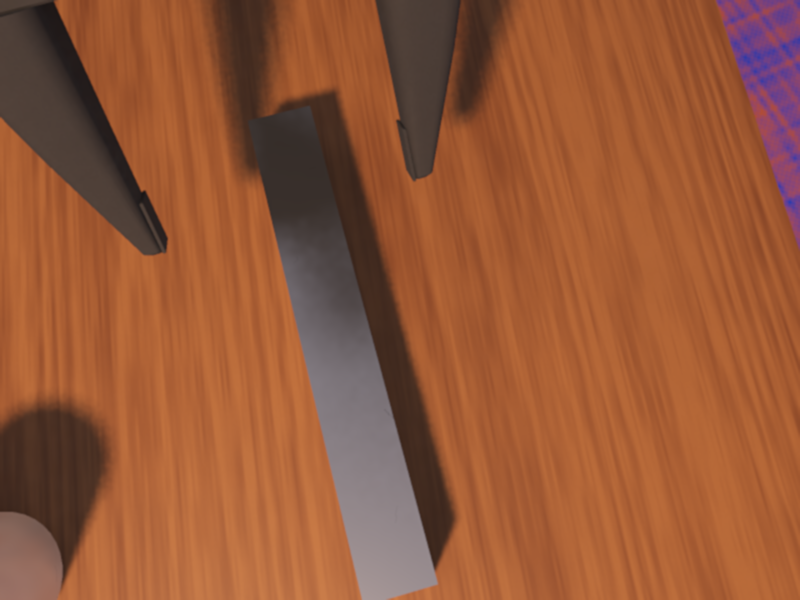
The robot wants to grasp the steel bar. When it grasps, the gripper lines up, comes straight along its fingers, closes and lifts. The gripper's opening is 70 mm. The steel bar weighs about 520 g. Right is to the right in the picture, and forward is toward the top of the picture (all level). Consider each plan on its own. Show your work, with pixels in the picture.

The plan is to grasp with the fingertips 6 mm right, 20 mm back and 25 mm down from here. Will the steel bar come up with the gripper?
Open fingertips: (210, 336) and (429, 270)
Their height above the table: 21 mm
Way in: clear.
The fingers overlap it by 3 mm from their tips.
Width at the pads: 21 mm
Once gripped, the pads press on it head-on.
Weight: about 520 g
Center of mass: (337, 337)
The pads can hold that.
Answer: Yes.

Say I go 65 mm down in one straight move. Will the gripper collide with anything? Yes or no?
Path of the gripper's tip: (290, 210) to (318, 277)
Height above the table: 46 mm to -19 mm
After 44 mm, a finger hits the table at (405, 225).
Answer: Yes

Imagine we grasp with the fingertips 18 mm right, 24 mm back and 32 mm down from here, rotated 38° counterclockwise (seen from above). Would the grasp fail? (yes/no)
Open fingertips: (294, 413) and (421, 235)
Their height above the table: 14 mm
Way in: clear.
The fingers overlap it by 12 mm from their tips.
They meet a corner or a slope.
That's too steep for friction to hold.
Answer: yes

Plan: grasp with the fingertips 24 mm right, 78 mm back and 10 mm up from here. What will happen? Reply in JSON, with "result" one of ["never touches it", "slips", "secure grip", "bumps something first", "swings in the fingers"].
Open fingertips: (224, 552) and (509, 458)
Their height above the table: 56 mm
Way in: clear.
Between the pads: nothing. They close 43 mm short of it.
Answer: {"result": "never touches it"}

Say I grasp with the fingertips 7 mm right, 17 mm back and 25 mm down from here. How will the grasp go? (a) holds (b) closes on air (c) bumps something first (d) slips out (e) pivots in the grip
Open fingertips: (214, 327) and (431, 262)
Their height above the table: 21 mm
Way in: clear.
The fingers overlap it by 3 mm from their tips.
Width at the pads: 20 mm
Once gripped, the pads press on it head-on.
Weight: about 520 g
Center of mass: (337, 337)
The pads can hold that.
Answer: a

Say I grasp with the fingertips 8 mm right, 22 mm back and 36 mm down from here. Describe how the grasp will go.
Open fingertips: (225, 350) and (433, 286)
Their height above the table: 10 mm
Way in: clear.
The fingers overlap it by 17 mm from their tips.
Width at the pads: 21 mm
Once gripped, the pads press on it head-on.
Weight: about 520 g
Center of mass: (337, 337)
The pads can hold that.
Answer: It's held firmly, and lifts cleanly.

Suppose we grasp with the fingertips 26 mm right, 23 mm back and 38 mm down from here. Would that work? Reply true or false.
Open fingertips: (281, 353) and (486, 291)
Their height above the table: 8 mm
Way in: clear.
The fingers overlap it by 19 mm from their tips.
Width at the pads: 21 mm
Once gripped, the pads press on it head-on.
Weight: about 520 g
Center of mass: (337, 337)
The pads can hold that.
Answer: true

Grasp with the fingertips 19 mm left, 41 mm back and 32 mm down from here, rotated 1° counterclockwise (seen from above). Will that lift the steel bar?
Open fingertips: (130, 409) and (348, 338)
Their height above the table: 14 mm
Way in: a finger hits the steel bar at (337, 301).
Answer: No
